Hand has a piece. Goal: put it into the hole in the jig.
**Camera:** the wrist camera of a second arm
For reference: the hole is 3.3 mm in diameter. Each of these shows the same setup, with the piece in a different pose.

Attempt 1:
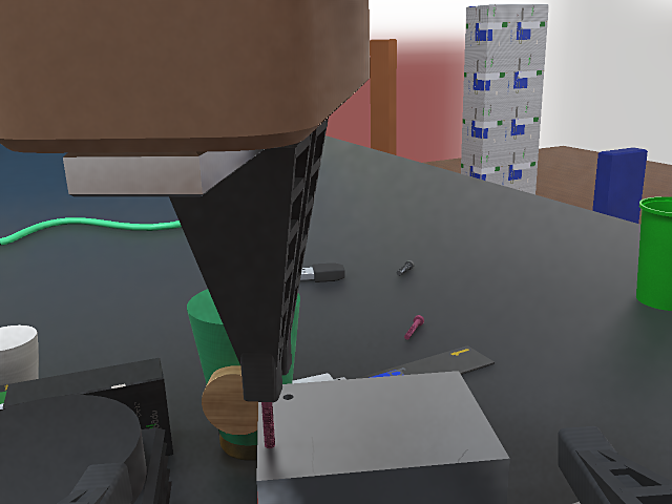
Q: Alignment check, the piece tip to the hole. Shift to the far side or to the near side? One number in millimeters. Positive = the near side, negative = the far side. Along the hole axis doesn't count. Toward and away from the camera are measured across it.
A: -24.5

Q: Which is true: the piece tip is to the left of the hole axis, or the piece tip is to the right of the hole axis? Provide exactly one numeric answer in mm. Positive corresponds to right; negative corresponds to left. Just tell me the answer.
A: -6.1
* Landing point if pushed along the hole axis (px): (270, 446)

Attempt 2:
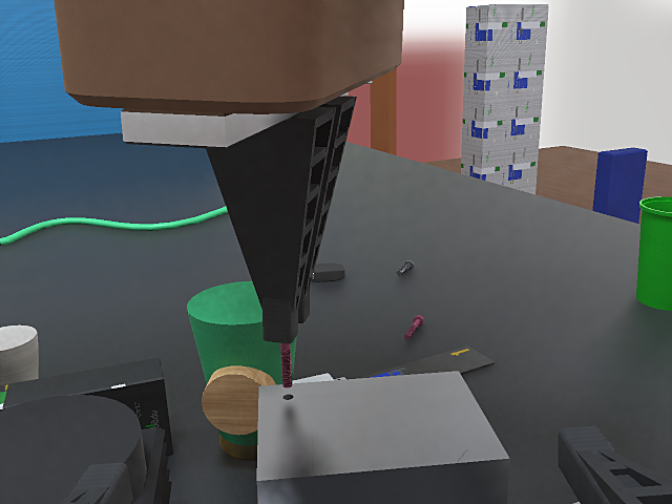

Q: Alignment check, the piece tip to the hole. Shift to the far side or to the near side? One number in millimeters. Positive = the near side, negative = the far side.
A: 0.0

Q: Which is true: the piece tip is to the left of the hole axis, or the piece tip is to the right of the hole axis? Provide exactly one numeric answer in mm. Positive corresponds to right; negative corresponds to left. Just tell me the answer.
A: 0.0
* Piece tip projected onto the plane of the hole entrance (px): (288, 397)

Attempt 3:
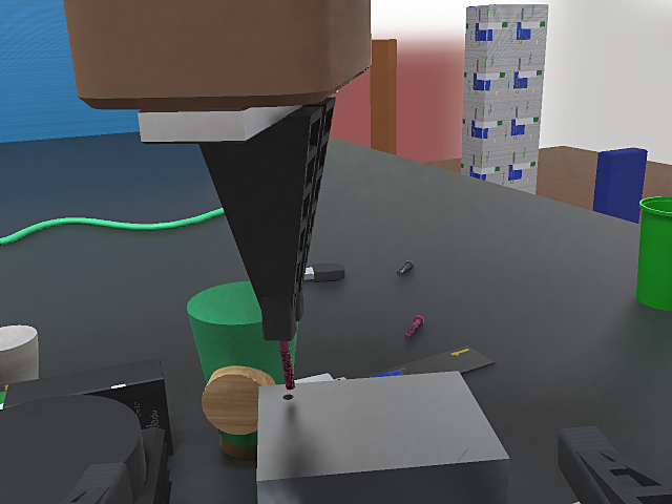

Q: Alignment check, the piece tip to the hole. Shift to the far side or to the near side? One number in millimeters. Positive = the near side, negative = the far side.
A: -0.2

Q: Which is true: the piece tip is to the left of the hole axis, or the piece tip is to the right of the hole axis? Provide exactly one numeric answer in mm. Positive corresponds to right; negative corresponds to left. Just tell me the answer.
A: +0.9
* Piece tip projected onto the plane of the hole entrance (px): (291, 397)

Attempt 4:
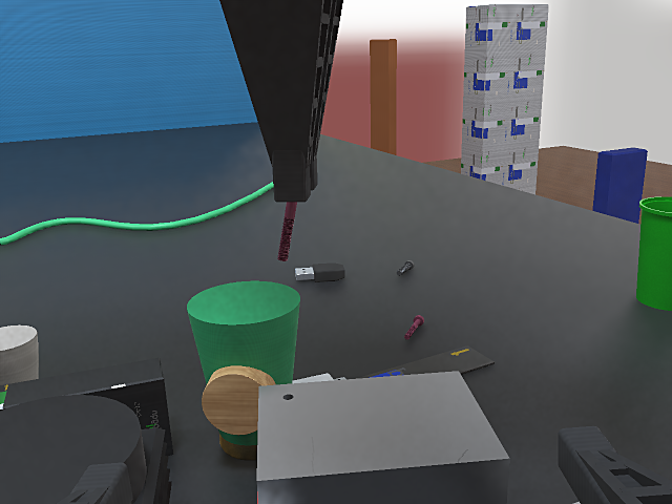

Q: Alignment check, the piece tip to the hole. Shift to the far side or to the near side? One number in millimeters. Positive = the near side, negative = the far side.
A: -2.0

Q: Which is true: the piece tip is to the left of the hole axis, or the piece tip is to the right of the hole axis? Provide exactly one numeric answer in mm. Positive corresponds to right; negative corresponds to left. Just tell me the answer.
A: +0.7
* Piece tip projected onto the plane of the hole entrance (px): (290, 400)

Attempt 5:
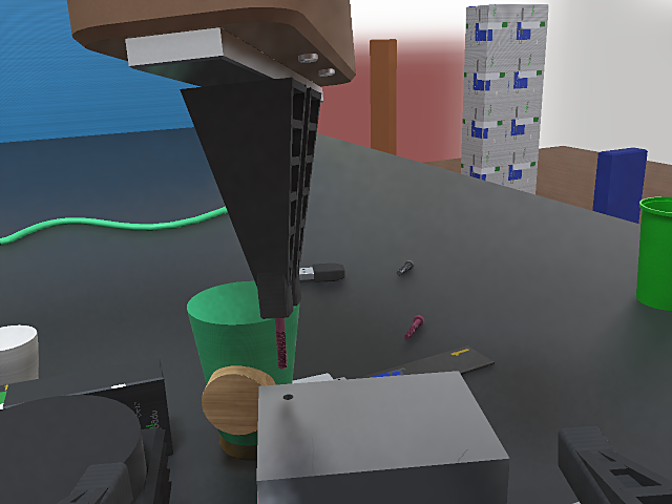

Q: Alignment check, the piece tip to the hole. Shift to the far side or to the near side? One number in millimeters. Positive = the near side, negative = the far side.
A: +6.7

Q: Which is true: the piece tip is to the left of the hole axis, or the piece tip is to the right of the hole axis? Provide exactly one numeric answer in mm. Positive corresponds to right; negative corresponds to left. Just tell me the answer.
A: -1.1
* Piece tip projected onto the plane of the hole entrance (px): (283, 386)

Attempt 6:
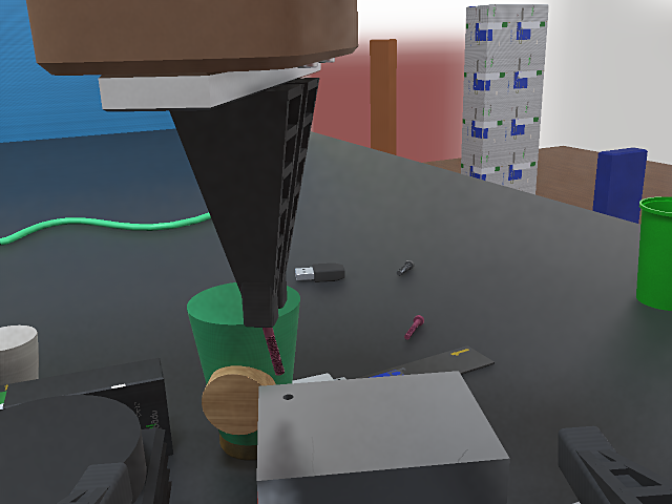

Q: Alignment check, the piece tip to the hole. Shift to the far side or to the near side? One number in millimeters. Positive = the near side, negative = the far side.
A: -1.6

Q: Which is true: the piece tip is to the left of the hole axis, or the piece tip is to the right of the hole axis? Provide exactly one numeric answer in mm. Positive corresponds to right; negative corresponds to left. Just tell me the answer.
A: -2.0
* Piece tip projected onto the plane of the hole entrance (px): (281, 400)
